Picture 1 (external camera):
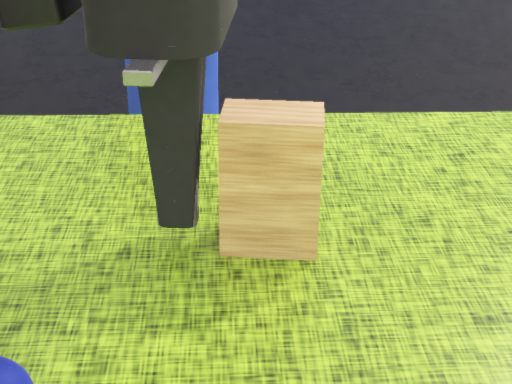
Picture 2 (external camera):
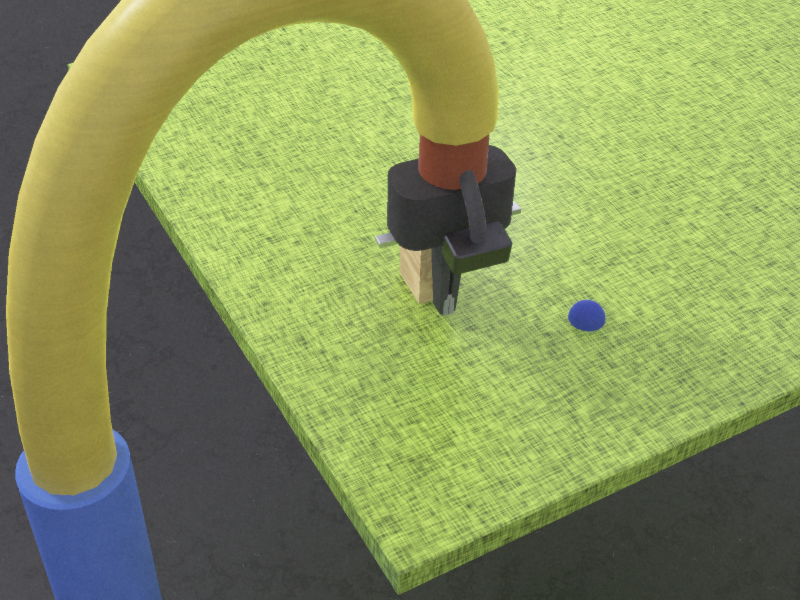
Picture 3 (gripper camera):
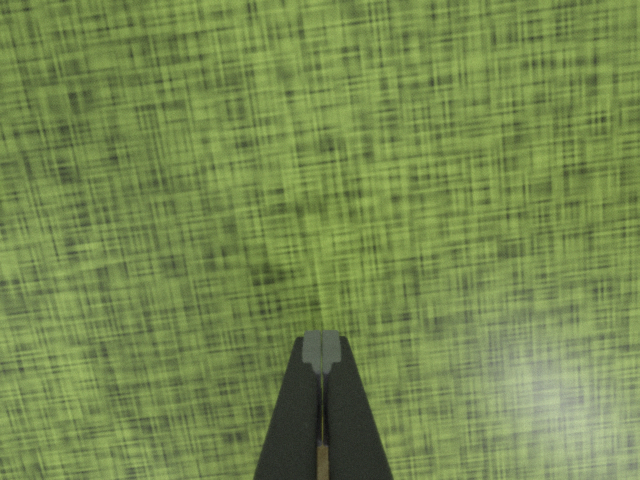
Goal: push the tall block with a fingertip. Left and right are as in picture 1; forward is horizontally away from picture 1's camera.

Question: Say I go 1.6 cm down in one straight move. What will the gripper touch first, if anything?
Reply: The table
